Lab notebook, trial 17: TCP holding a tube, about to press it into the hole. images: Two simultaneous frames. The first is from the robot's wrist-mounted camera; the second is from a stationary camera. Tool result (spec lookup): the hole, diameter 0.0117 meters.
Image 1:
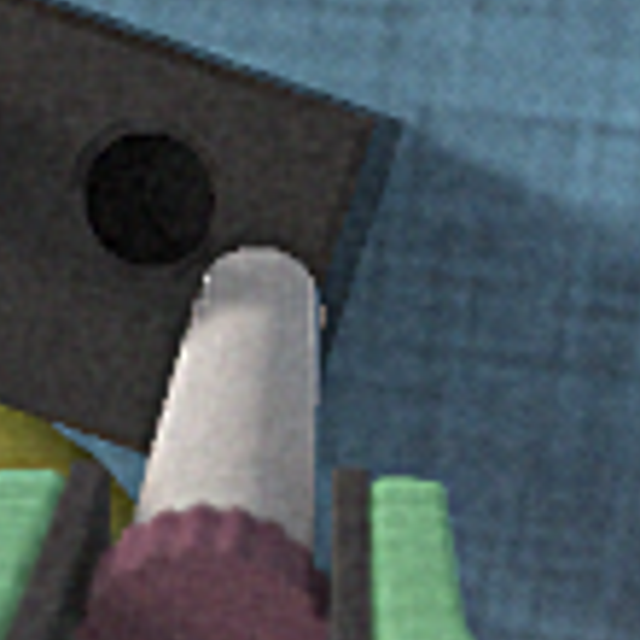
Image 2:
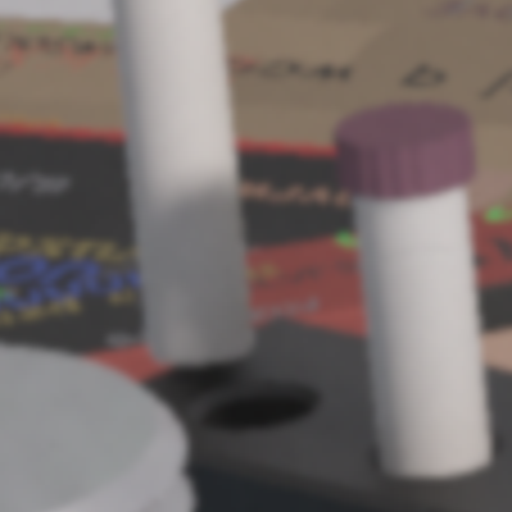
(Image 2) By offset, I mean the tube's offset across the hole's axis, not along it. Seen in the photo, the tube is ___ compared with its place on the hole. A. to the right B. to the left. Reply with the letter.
B
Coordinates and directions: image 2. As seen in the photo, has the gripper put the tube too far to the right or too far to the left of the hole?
It has put it too far to the left.
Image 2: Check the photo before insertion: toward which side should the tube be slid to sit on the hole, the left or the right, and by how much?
The right, 4.9 mm
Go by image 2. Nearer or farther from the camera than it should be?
farther
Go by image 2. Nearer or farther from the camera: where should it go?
nearer
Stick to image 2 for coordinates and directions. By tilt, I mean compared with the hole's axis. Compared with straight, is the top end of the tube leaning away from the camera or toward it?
Away
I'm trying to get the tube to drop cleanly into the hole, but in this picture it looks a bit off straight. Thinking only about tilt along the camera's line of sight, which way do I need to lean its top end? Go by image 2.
Toward the camera
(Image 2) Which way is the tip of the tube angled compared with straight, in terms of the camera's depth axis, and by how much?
Toward the camera, 12.2°
